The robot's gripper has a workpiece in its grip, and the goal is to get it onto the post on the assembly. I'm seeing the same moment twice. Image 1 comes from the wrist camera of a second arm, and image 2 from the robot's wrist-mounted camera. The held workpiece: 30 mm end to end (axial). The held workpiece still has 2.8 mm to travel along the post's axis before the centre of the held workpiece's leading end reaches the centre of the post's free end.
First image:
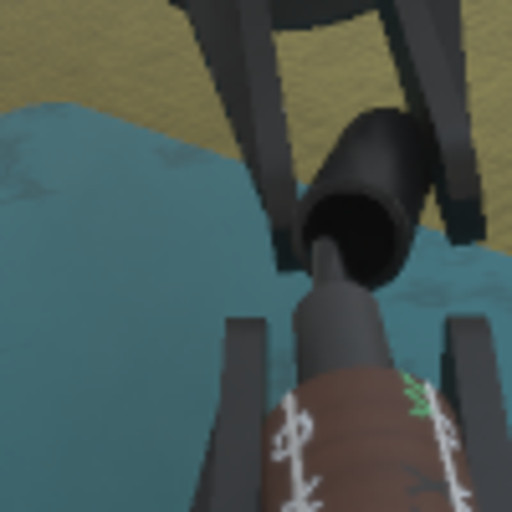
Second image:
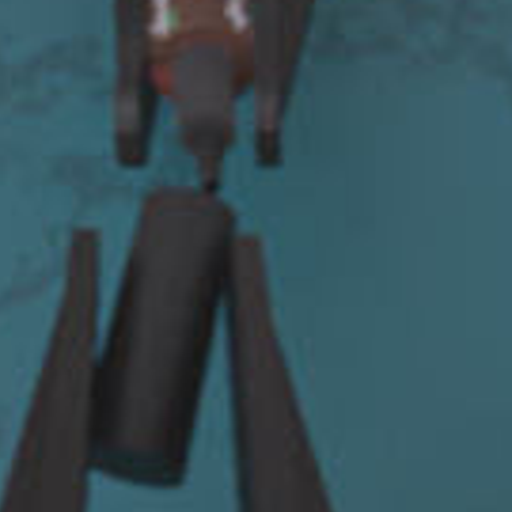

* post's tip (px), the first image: [324, 249]
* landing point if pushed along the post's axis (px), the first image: [353, 254]
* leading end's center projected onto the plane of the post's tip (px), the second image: [189, 194]
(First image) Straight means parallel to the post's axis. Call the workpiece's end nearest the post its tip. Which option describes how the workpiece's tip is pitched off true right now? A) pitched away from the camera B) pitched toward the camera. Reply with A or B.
B
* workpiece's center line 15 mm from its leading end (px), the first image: [370, 192]
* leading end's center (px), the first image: [349, 237]
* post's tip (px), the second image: [211, 188]
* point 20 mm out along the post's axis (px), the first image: [305, 137]
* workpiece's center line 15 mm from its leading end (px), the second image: [161, 329]
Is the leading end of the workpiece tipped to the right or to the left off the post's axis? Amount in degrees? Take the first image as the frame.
12° left
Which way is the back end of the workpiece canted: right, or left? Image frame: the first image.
It's canted right.
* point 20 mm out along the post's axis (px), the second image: [219, 318]
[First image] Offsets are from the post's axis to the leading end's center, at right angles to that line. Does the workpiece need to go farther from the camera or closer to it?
Closer to the camera, by 1.1 mm.
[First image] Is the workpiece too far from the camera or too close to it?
Too far from the camera, by 1.1 mm.
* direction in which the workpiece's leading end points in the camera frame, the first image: [-0.18, 0.15, -0.97]
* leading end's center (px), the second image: [189, 210]
